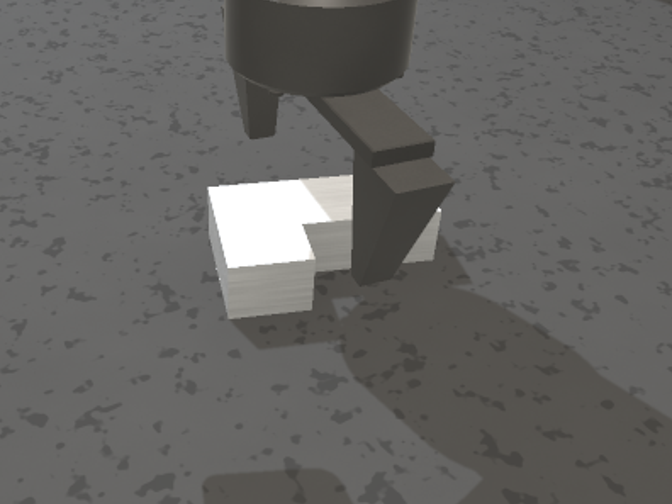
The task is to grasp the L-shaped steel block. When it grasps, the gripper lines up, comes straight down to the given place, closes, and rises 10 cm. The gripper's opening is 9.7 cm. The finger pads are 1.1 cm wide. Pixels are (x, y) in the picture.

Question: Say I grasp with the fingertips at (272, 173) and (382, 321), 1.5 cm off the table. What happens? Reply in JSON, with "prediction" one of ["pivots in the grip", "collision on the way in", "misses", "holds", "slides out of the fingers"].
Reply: {"prediction": "holds"}
